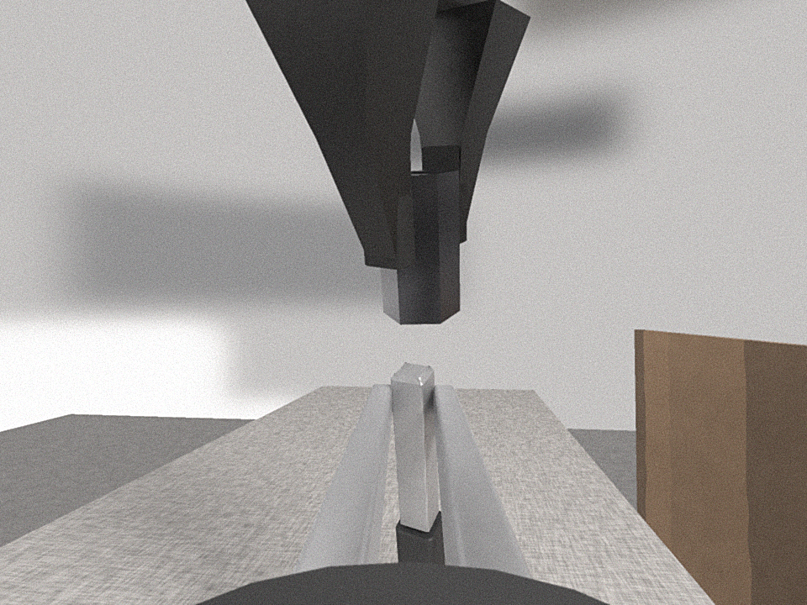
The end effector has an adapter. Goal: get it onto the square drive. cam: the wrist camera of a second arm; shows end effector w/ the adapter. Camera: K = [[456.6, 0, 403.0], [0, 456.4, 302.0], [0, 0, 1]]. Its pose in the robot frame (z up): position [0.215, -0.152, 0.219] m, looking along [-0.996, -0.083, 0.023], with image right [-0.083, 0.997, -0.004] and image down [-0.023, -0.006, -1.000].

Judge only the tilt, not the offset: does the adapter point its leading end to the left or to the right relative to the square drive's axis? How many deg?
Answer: 0°

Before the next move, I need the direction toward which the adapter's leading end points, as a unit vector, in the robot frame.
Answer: [-0.35, 0.02, -0.94]

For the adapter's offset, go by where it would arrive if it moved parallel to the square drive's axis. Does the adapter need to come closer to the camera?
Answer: No.

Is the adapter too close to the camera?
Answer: Yes.

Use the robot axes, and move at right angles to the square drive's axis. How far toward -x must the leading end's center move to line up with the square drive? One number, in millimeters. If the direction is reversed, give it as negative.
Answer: +2.4

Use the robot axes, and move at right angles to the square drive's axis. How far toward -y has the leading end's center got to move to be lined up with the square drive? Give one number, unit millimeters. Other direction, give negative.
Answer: +4.3

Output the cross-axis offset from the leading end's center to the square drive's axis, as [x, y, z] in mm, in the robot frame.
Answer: [-2.4, -4.3, 0.8]

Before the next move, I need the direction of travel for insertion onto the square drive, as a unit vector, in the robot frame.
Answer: [-0.35, 0.02, -0.94]

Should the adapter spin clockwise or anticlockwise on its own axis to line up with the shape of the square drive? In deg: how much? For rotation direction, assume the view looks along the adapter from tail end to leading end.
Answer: 10° anticlockwise

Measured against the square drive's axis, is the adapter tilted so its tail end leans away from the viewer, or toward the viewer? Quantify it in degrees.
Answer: 0°

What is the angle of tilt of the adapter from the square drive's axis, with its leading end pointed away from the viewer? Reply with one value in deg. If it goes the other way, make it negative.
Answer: 0
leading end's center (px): [421, 312]
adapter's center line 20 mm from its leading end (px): [419, 255]
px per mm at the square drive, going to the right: 2.7
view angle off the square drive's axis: 62°
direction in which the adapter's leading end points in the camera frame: [0.05, 0.94, 0.33]
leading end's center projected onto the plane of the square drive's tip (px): [424, 372]
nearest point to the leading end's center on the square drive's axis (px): [409, 310]
